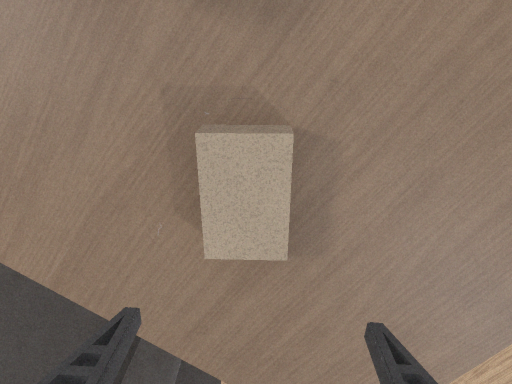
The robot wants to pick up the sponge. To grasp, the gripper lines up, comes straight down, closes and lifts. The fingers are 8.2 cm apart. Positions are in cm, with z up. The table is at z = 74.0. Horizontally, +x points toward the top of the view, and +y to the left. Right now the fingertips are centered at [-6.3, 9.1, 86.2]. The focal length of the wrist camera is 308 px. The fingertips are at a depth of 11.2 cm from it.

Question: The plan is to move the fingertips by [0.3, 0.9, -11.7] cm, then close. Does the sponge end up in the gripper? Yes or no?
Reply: Yes

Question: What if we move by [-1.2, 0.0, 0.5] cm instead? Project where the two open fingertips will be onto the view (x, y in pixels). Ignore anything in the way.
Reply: [140, 352] and [365, 366]

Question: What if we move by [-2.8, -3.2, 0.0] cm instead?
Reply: [231, 370] and [438, 383]
